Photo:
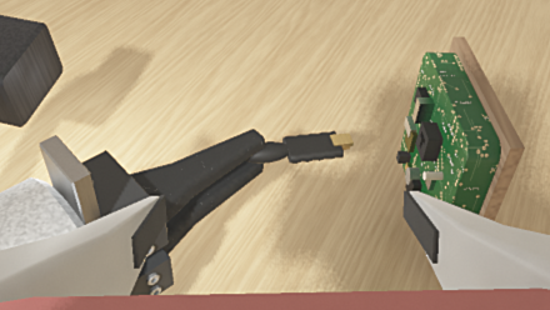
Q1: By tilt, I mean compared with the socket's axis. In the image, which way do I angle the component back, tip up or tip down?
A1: Tip down
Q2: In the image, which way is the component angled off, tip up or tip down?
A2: Tip up
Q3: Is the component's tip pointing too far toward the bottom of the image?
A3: No
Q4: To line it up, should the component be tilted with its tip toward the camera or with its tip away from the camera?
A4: Tilt it 10° with its tip toward the camera.
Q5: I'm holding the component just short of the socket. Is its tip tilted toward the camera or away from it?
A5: Away from the camera.
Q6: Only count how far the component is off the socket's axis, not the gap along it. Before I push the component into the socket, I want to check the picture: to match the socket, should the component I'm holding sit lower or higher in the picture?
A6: higher
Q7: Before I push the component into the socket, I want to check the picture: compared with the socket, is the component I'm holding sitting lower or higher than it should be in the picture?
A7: lower
